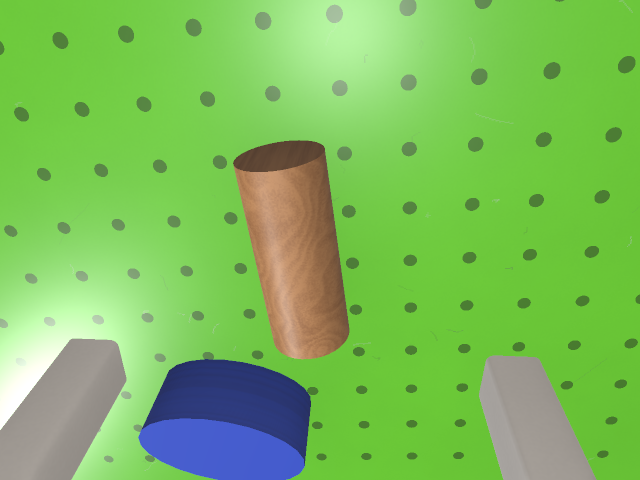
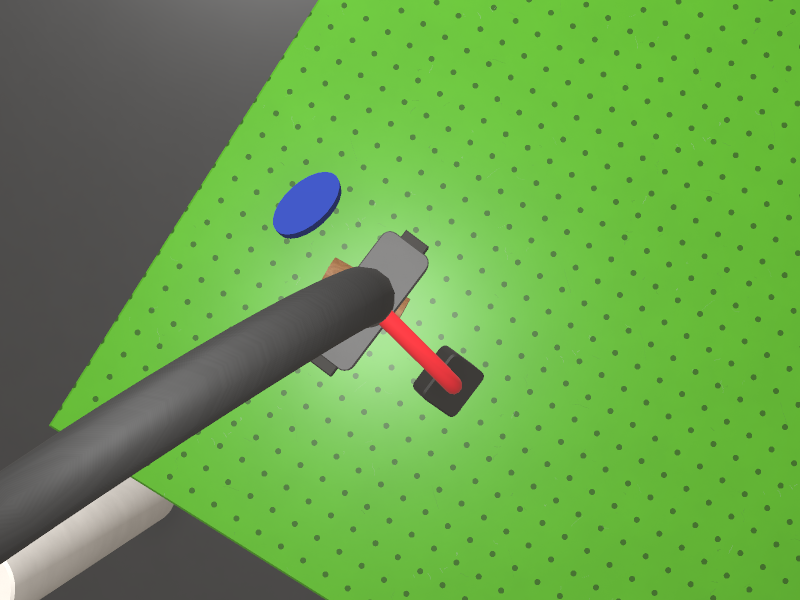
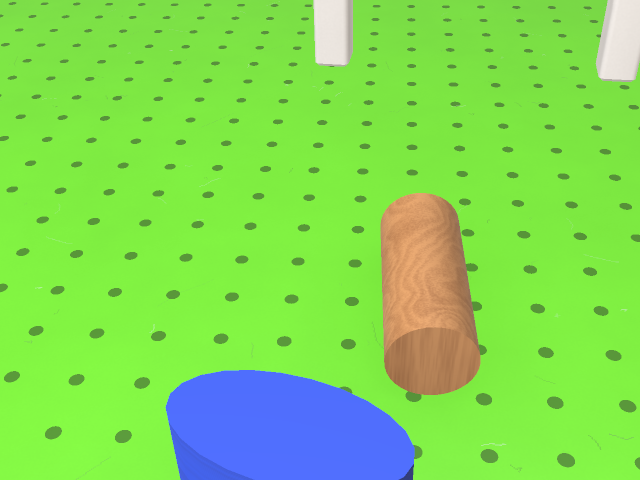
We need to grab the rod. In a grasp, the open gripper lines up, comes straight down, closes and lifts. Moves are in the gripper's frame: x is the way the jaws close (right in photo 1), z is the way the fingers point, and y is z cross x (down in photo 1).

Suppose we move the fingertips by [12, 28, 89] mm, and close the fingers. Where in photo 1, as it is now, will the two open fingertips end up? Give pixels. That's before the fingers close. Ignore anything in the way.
[252, 266] and [451, 272]

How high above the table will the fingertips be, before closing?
11 mm

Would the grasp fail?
No

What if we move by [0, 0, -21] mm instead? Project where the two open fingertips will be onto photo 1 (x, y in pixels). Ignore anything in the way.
[82, 430] and [505, 452]

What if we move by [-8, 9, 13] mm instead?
[122, 349] and [432, 362]
